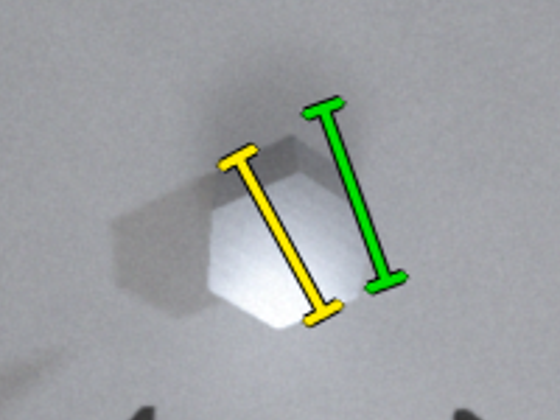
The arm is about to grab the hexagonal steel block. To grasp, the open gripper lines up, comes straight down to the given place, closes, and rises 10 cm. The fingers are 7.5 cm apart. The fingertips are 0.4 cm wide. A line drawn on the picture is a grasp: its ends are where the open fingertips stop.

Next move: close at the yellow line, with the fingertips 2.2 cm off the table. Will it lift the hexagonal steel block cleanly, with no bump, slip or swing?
Yes.
